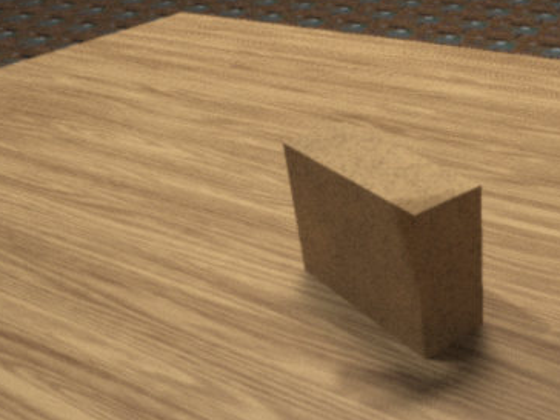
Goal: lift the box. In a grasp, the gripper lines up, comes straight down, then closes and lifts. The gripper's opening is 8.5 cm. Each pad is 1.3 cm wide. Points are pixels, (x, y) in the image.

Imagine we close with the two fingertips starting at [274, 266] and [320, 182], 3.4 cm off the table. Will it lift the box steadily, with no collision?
No.
